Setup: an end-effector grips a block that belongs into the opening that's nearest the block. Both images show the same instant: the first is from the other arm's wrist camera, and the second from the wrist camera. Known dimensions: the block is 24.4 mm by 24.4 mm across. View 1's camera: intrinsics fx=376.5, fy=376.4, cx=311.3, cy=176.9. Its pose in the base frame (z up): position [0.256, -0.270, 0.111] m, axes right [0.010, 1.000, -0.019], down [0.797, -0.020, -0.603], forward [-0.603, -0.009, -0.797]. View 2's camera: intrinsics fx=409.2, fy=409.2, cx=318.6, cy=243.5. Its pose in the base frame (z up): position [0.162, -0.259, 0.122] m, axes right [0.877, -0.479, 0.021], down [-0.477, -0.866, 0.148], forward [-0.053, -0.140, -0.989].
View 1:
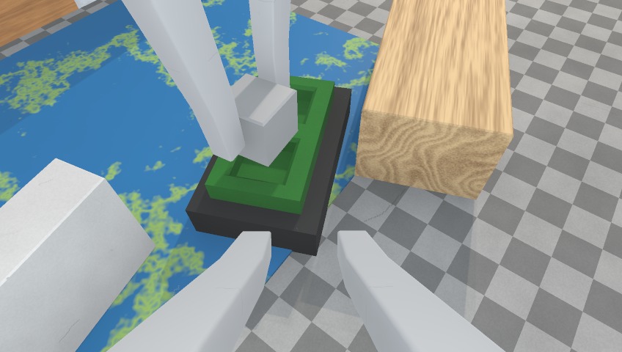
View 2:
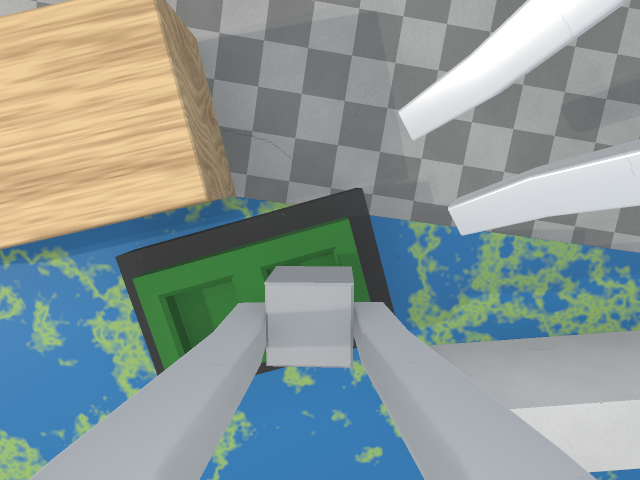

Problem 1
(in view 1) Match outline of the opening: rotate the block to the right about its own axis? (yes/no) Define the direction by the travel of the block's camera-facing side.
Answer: Yes
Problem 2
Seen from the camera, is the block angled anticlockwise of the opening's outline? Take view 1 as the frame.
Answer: No
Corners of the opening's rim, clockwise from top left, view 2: [265, 270], [333, 251], [351, 317], [285, 335]
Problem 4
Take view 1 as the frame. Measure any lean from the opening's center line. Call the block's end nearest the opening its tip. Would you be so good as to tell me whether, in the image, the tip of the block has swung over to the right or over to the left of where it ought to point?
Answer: It has swung 2° over to the left.
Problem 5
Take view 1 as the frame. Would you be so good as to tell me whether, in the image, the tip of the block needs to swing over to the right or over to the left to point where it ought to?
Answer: It needs to swing 2° over to the right.
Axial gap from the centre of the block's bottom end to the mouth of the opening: 13 mm
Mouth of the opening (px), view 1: [263, 156]
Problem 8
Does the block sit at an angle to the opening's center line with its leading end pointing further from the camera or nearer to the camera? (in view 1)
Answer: Nearer
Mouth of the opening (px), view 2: [308, 294]
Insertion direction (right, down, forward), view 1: [0.02, 0.60, 0.80]
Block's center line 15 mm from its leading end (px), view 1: [255, 112]
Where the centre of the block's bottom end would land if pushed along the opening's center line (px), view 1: [263, 159]
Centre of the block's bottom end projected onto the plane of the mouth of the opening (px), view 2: [313, 291]
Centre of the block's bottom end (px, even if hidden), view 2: [314, 301]
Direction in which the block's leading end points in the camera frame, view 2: [0.05, -0.15, 0.99]
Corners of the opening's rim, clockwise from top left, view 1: [246, 132], [296, 140], [282, 182], [228, 172]
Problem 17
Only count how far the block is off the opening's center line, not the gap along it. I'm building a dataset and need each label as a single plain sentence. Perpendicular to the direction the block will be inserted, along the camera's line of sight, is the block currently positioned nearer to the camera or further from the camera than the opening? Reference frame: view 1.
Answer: It is positioned nearer to the camera.
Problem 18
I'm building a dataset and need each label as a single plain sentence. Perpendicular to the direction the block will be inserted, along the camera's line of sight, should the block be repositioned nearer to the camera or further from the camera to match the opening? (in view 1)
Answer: It should be repositioned further from the camera.
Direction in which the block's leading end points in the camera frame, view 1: [-0.01, 0.65, 0.76]
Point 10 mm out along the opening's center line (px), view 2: [308, 302]
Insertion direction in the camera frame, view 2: [-0.02, -0.15, 0.99]
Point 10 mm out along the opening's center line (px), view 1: [260, 141]
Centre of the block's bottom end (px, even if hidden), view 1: [259, 139]
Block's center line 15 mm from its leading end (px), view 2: [311, 316]
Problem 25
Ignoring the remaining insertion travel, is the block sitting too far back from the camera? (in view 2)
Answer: No.
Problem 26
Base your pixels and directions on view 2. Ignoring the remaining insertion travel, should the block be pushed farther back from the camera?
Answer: Yes.
